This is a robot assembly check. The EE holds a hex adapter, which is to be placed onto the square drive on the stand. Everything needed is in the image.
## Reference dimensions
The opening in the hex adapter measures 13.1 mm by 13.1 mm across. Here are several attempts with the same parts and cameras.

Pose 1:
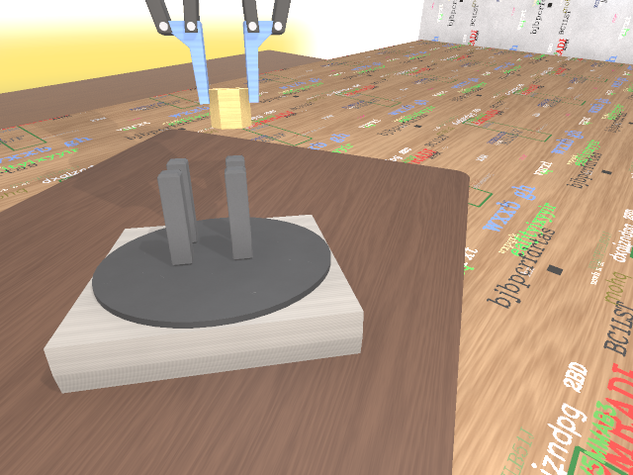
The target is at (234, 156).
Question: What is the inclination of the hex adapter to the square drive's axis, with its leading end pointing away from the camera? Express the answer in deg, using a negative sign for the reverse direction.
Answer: 0.0

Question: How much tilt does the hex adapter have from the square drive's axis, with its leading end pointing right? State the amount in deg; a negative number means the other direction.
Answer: 0.0
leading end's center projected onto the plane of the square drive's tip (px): (234, 156)

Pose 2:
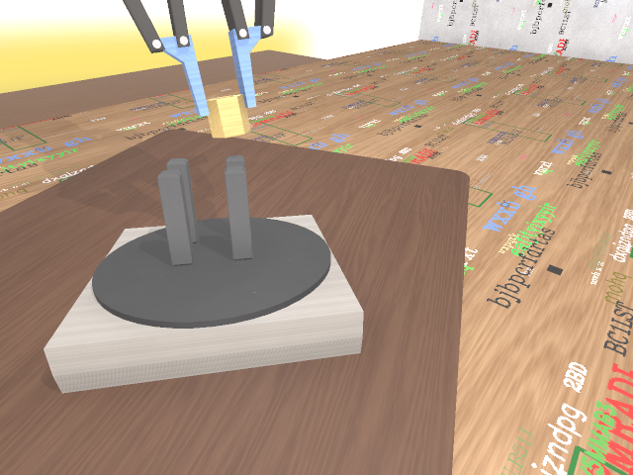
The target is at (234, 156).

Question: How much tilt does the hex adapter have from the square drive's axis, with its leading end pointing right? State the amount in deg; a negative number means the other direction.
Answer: +7.0
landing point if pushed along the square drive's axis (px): (234, 156)

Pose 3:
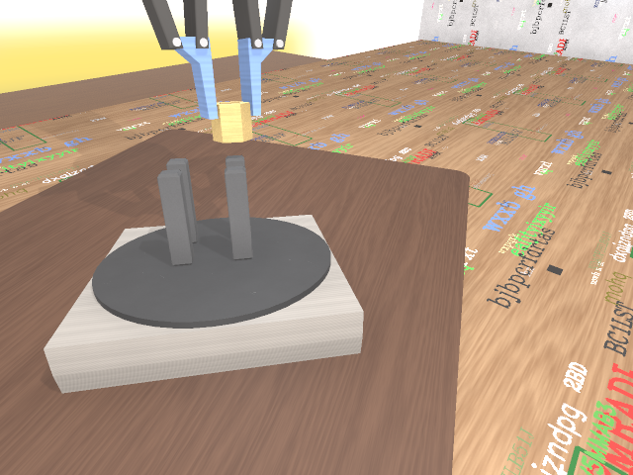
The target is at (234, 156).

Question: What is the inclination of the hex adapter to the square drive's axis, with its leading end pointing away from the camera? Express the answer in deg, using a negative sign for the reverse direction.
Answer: -0.2

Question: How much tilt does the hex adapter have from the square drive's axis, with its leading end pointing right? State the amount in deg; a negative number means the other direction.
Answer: +0.1
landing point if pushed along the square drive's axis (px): (234, 156)

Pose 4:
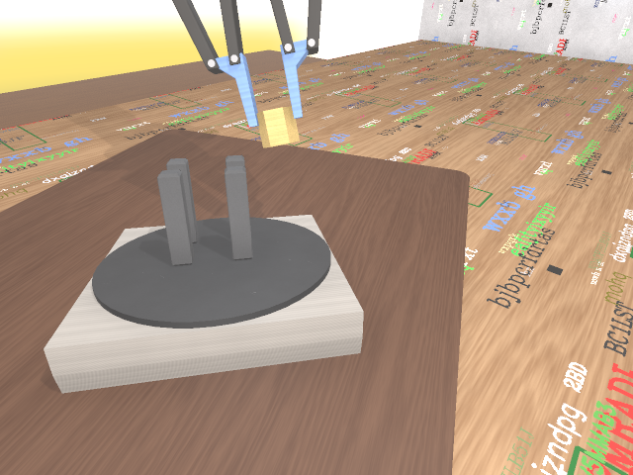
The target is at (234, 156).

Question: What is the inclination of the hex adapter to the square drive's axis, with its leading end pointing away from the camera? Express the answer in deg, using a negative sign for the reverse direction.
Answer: -9.1

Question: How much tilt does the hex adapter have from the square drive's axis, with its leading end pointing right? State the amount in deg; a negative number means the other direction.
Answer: +8.6
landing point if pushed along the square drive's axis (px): (281, 152)

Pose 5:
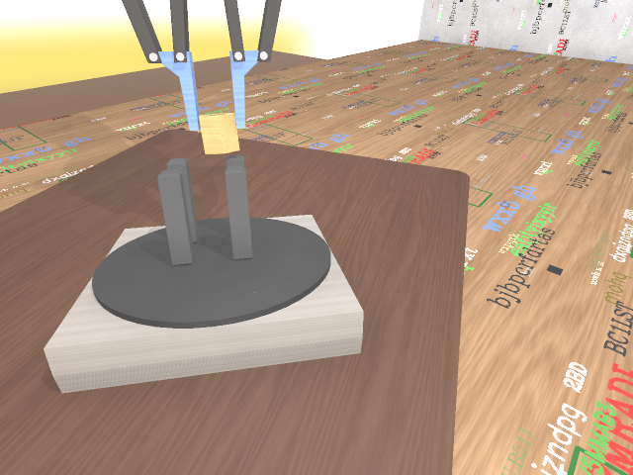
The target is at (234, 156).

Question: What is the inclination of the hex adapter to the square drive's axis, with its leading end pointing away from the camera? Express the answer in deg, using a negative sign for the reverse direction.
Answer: -2.1

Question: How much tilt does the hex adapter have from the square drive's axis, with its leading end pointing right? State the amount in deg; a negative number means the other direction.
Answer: +2.7
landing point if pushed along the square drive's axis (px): (222, 157)

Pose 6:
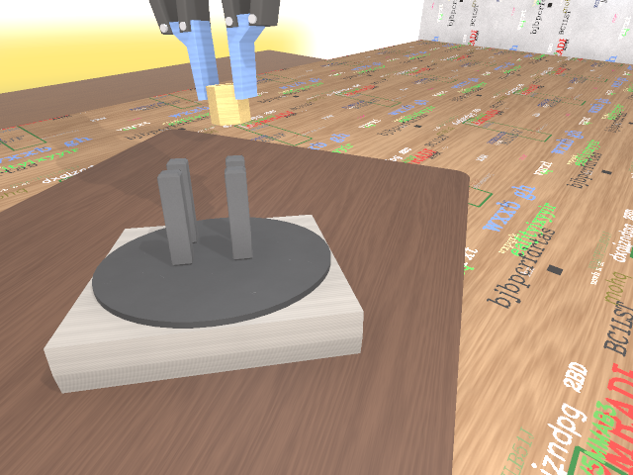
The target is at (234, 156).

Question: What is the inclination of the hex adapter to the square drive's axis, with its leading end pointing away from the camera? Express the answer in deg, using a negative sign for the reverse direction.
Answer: +1.2

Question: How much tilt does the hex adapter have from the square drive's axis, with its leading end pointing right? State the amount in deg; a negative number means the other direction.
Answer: +2.7
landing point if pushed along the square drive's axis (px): (234, 155)

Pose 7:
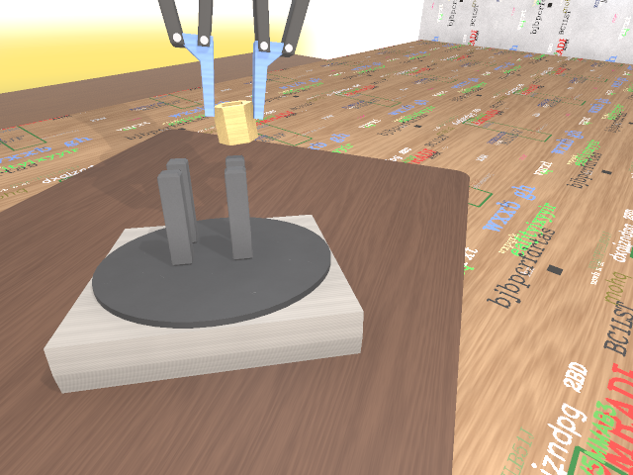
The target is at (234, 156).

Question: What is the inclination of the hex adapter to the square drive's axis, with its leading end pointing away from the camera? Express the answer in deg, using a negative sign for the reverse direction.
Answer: +3.7

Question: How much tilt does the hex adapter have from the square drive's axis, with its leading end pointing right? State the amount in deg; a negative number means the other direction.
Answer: +5.7
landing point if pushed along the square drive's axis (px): (240, 156)

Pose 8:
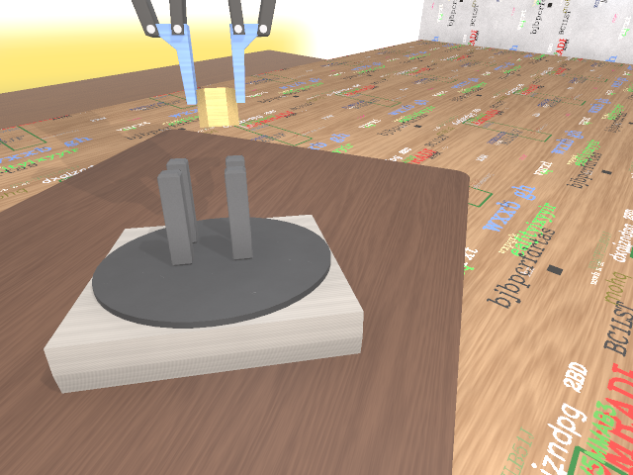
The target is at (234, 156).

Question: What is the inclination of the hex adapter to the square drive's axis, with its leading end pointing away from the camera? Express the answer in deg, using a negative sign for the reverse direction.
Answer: -7.1

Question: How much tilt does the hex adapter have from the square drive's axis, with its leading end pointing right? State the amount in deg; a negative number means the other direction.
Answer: +0.7
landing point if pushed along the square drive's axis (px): (222, 155)
